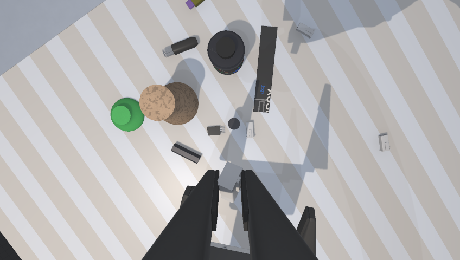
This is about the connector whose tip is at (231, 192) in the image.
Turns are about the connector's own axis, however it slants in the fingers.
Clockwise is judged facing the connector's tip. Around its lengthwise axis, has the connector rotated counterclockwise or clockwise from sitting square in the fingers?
Counterclockwise
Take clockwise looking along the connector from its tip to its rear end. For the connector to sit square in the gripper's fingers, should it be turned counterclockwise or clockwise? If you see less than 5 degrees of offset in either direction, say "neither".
Clockwise
